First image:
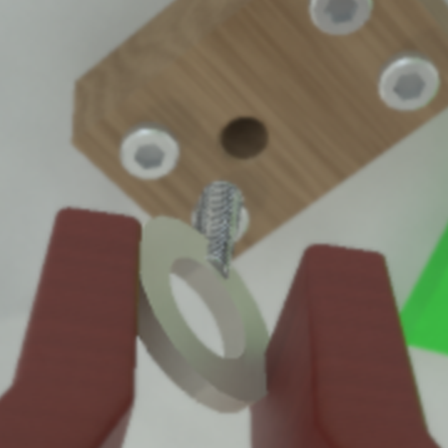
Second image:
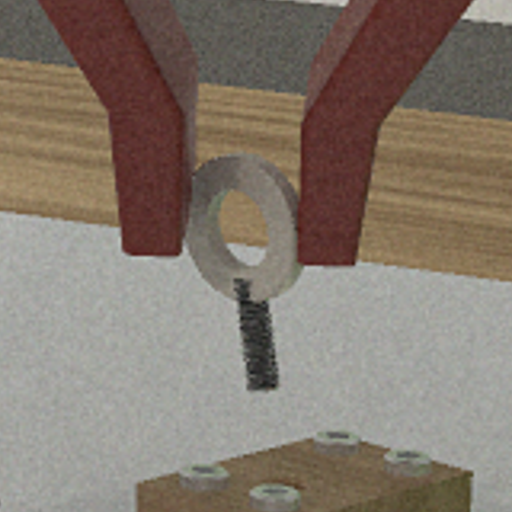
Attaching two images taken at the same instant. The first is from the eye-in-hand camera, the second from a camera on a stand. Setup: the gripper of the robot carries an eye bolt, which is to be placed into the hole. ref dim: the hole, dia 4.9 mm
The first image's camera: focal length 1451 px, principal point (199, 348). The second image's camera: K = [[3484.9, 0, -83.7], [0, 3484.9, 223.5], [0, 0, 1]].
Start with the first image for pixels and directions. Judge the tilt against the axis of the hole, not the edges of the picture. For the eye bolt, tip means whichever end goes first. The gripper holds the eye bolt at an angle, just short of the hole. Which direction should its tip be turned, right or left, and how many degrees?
Left, 9 degrees
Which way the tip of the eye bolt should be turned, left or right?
It should be turned to the left.
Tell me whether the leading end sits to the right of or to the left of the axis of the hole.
left
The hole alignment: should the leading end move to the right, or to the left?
right
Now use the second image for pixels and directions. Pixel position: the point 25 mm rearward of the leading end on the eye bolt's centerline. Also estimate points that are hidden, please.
(236, 175)
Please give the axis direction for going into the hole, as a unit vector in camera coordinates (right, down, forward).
[-0.02, 0.98, 0.21]
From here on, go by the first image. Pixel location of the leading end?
(222, 198)
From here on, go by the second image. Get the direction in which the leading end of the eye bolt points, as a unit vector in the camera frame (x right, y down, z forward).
[0.14, 0.98, 0.16]
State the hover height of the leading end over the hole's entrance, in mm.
11.2 mm
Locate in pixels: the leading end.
(263, 388)
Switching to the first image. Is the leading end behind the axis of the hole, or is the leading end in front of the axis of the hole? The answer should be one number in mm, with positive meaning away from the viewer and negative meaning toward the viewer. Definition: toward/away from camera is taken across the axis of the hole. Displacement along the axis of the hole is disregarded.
-1.0
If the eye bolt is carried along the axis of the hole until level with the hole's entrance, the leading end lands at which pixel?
(216, 135)
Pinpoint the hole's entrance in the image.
(244, 140)
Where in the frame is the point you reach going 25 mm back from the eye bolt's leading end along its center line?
(187, 358)
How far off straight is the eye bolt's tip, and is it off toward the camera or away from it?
4°, away from the camera
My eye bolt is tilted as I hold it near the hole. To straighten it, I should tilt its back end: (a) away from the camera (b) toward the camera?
a
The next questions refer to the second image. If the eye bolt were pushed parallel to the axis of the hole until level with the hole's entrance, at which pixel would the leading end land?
(259, 482)
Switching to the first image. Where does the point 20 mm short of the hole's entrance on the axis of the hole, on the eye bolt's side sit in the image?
(259, 258)
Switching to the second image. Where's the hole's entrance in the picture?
(284, 484)
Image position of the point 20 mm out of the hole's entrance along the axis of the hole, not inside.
(292, 316)
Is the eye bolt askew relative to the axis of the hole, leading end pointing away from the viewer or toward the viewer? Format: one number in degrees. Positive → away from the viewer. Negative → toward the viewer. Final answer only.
-1
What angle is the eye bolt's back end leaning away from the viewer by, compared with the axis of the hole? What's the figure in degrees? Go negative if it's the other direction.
1
